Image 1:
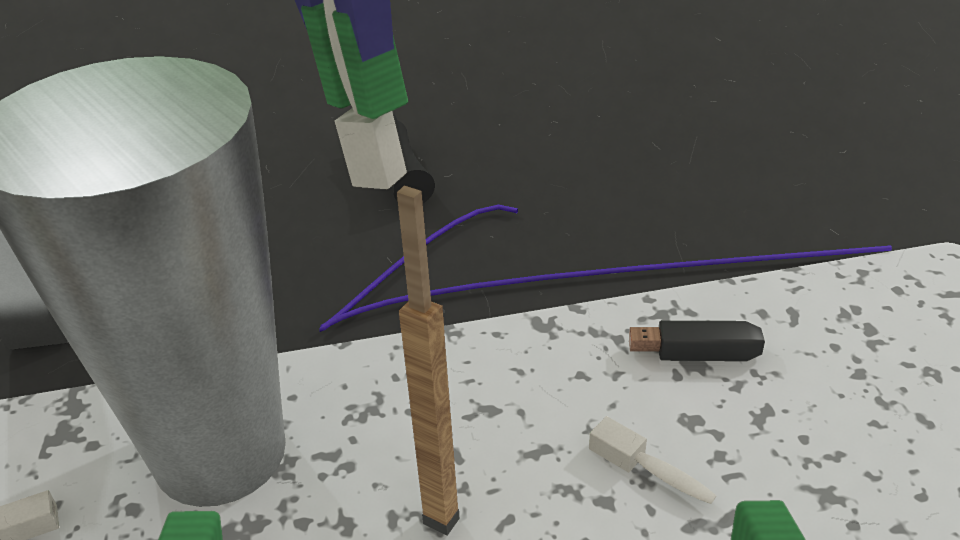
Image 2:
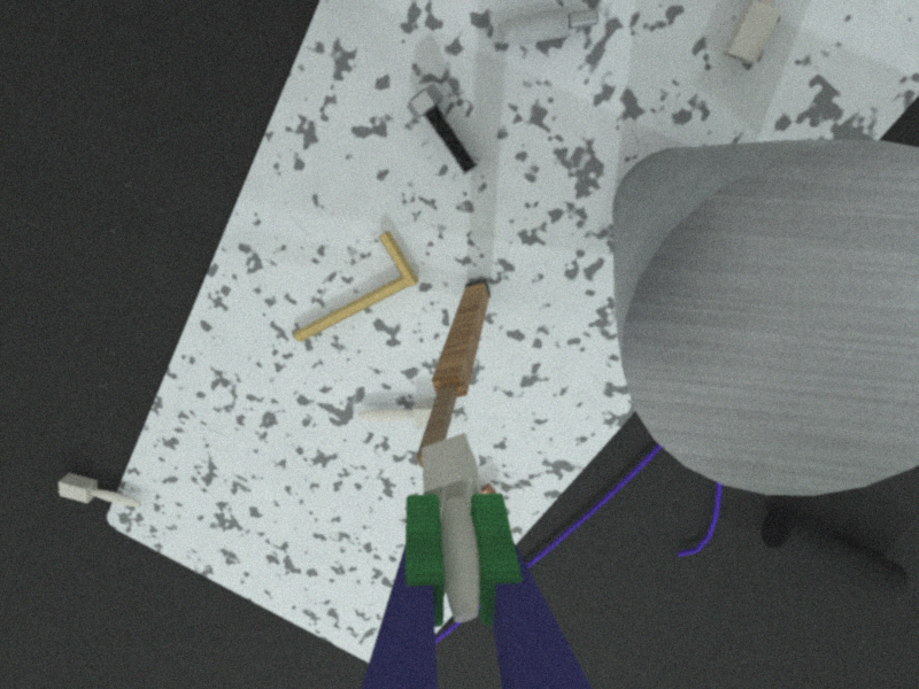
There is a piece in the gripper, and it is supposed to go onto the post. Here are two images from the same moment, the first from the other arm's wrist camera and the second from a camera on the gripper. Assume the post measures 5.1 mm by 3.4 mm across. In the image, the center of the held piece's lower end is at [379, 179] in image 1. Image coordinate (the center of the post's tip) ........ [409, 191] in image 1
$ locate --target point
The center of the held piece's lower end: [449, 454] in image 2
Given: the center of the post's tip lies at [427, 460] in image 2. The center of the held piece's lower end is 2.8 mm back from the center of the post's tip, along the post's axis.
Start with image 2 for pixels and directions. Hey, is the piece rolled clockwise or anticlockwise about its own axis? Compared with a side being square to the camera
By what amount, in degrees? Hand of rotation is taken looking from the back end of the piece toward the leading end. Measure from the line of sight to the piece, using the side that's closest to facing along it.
16° anticlockwise

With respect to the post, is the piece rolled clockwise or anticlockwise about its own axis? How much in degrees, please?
4° anticlockwise

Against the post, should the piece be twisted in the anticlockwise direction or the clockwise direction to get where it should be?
clockwise

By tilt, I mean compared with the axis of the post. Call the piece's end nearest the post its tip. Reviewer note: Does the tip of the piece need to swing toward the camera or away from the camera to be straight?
The tip needs to swing 3° toward the camera.

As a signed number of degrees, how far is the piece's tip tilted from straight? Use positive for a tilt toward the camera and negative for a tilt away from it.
-3°

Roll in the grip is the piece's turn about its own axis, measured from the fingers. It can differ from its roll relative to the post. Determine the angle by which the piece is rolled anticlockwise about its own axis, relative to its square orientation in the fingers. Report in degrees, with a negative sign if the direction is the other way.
+22

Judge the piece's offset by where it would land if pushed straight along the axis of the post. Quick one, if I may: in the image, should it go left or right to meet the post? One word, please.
left

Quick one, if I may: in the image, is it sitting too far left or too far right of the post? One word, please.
right

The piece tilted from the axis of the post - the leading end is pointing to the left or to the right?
Left

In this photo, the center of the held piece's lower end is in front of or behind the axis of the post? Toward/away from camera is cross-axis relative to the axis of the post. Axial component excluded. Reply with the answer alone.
In front

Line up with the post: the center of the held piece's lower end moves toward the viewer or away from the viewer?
Away
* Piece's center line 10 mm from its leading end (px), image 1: [370, 142]
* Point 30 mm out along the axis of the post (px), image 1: [398, 82]
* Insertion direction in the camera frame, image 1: [0.03, 0.77, 0.63]
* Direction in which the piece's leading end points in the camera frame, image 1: [0.17, 0.84, 0.51]
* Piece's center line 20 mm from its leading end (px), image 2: [454, 508]
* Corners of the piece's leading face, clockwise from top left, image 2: [421, 447], [464, 432], [476, 462], [435, 476]
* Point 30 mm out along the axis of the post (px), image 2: [402, 546]
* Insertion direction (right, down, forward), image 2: [0.13, -0.40, 0.91]
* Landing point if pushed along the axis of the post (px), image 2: [450, 448]
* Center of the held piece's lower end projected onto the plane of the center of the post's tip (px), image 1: [381, 189]

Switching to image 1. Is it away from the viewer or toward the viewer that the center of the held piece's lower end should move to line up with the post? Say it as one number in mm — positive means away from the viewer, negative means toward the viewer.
-2.4

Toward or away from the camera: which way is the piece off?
Away from the camera
